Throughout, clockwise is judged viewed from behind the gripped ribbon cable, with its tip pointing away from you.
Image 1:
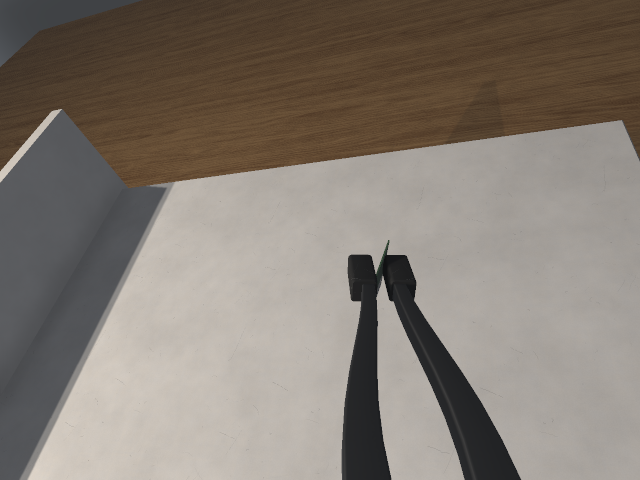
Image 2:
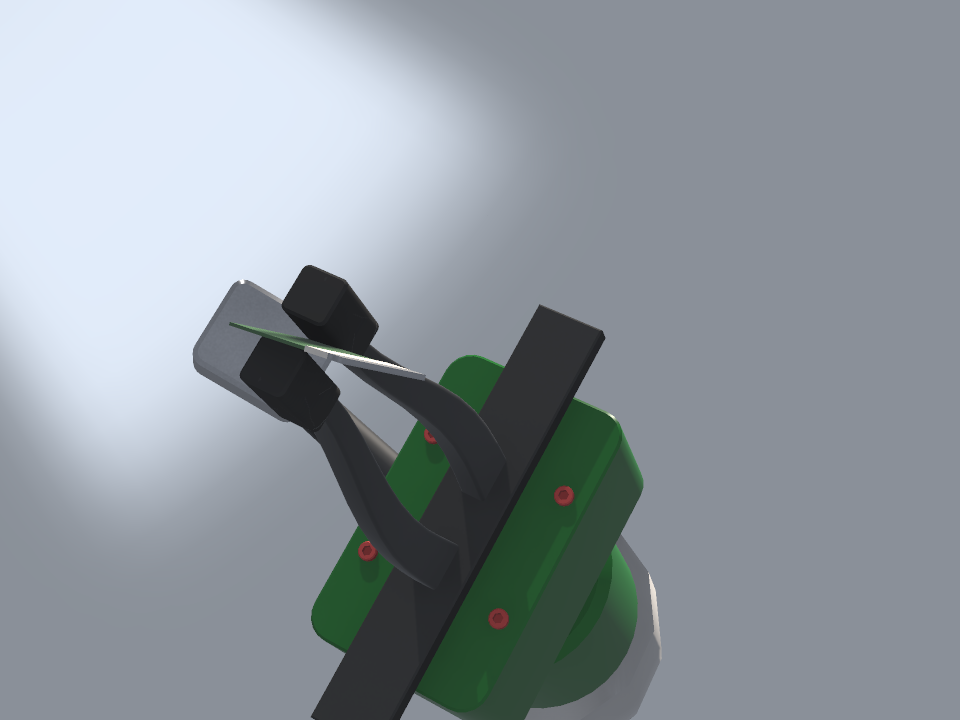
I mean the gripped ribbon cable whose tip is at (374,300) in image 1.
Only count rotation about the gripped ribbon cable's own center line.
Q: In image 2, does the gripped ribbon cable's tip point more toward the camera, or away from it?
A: toward
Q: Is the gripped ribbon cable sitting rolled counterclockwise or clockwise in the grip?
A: clockwise
